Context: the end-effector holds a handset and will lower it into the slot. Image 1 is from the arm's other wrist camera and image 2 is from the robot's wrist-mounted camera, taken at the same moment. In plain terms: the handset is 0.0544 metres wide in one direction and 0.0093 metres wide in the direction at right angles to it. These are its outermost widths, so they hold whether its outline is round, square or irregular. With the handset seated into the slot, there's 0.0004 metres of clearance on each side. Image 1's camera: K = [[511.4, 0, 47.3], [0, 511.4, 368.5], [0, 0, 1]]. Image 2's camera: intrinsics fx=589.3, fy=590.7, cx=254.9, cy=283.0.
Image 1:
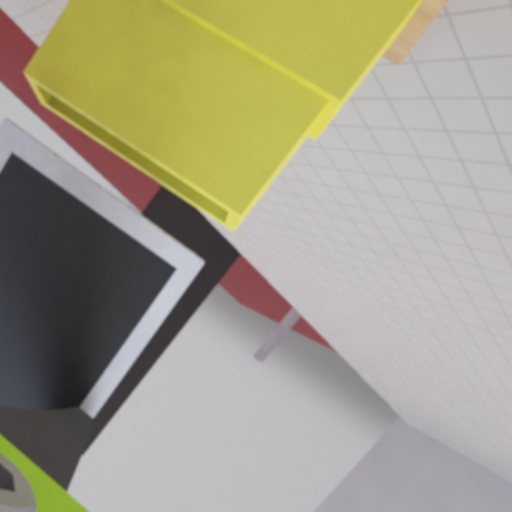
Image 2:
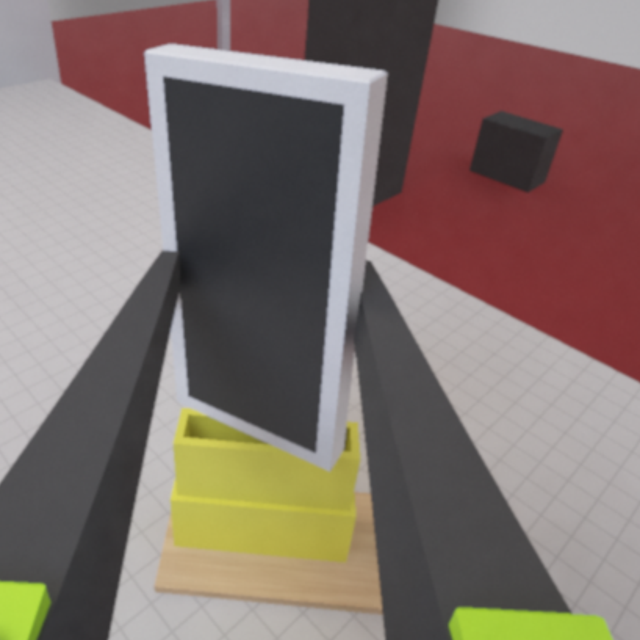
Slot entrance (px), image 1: (130, 153)
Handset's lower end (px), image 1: (107, 193)
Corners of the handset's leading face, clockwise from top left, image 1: (7, 117), (203, 259), (190, 255), (6, 123)
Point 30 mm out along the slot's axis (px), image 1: (56, 257)
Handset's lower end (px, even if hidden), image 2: (256, 425)
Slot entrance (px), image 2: (267, 432)
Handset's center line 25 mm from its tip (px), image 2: (256, 363)
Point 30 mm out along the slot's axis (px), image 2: (271, 366)
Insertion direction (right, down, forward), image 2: [-0.03, 0.81, 0.58]
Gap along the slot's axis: 11.7 mm
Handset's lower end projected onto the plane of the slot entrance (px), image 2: (255, 450)
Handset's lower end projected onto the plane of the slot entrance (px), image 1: (139, 148)
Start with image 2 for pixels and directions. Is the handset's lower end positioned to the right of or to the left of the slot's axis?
Left
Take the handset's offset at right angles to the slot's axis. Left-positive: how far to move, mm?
-3.6 mm
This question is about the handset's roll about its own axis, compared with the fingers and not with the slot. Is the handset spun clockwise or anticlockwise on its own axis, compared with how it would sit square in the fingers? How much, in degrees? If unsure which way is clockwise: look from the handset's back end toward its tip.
29 degrees clockwise
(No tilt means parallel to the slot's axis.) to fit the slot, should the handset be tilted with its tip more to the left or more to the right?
left
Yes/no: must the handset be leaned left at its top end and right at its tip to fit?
no
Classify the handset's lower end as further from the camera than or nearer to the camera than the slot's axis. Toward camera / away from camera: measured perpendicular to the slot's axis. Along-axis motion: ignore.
Nearer
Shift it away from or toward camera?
Away
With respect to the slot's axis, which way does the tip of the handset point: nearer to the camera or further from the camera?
Nearer
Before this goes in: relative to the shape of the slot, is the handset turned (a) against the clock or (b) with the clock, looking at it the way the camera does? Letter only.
b
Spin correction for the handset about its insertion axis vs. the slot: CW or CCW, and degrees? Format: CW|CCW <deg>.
CCW 26
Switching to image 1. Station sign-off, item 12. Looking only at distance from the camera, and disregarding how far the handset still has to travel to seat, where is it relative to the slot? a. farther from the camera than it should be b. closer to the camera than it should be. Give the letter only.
b
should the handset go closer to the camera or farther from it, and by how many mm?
farther from the camera, 8.3 mm
